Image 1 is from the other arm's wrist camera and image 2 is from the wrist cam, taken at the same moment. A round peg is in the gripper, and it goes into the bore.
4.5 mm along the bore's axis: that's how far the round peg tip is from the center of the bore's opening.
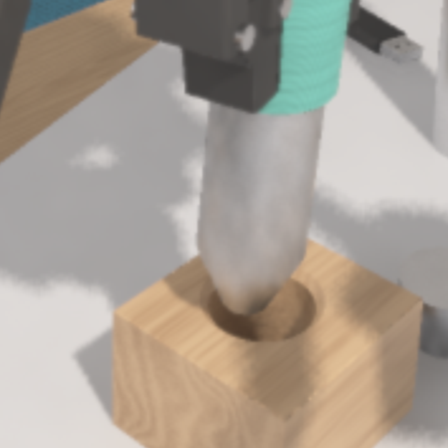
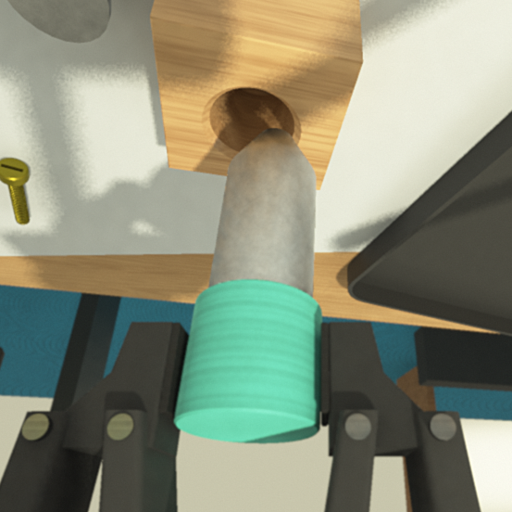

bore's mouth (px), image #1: (262, 298)
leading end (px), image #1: (245, 298)
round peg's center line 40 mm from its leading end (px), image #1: (262, 144)
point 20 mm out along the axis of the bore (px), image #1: (266, 224)
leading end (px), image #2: (275, 142)
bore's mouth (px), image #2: (252, 129)
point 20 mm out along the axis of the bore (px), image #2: (247, 182)
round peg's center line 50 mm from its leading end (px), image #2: (261, 290)
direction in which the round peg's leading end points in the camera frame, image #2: [0.02, -0.87, 0.49]
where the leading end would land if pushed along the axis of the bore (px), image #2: (276, 131)
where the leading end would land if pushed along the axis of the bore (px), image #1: (244, 315)
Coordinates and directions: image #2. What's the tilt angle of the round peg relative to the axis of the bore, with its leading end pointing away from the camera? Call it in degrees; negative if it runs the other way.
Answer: 3
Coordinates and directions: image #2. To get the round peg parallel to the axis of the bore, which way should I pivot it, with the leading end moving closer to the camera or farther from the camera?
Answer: closer
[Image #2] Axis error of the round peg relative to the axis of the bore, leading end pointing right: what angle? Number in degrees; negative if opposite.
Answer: 1
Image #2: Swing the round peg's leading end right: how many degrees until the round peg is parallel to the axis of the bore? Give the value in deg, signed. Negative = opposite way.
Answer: -1
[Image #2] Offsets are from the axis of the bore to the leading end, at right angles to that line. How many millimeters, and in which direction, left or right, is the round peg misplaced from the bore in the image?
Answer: 7.2 mm, right
